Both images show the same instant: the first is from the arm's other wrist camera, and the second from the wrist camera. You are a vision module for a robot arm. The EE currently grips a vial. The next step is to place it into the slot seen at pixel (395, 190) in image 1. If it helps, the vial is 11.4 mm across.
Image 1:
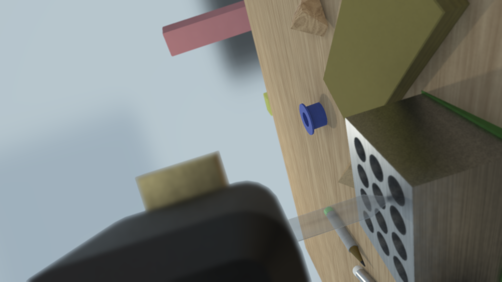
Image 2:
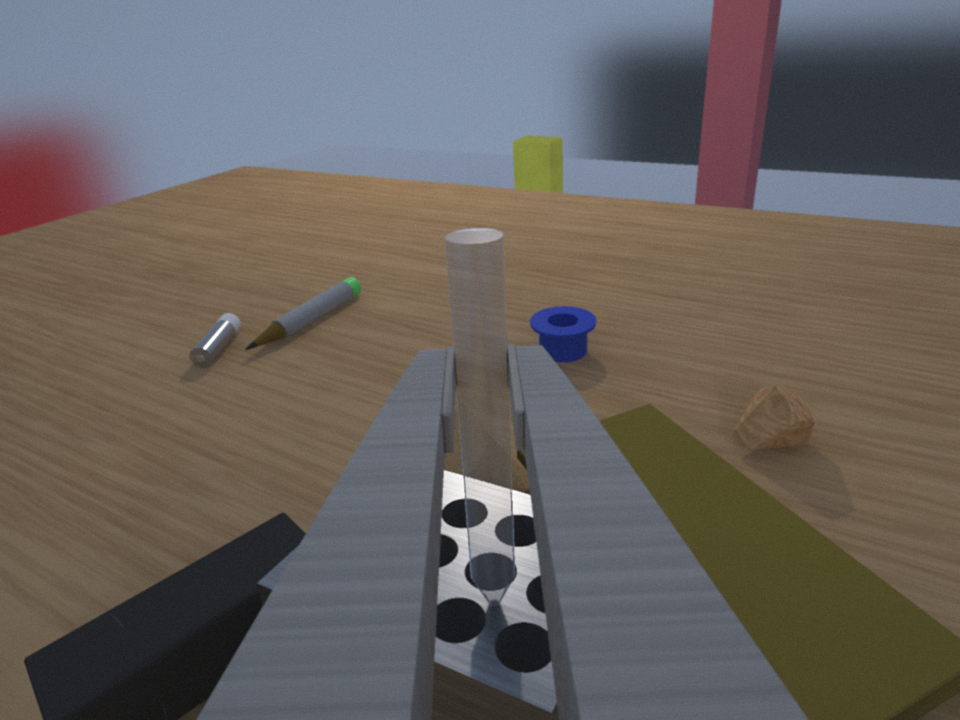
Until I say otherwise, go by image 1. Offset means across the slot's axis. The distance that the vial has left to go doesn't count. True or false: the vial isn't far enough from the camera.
False
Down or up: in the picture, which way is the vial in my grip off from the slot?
down
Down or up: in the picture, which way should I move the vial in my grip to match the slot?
up
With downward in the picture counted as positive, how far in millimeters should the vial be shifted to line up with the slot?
-2.4 mm
